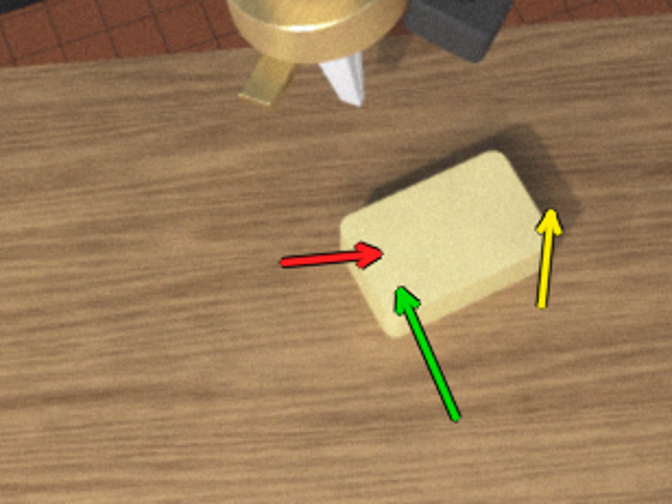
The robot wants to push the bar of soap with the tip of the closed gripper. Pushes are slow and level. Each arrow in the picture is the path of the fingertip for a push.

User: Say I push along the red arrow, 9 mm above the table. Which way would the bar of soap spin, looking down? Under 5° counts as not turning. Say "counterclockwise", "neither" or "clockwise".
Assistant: neither
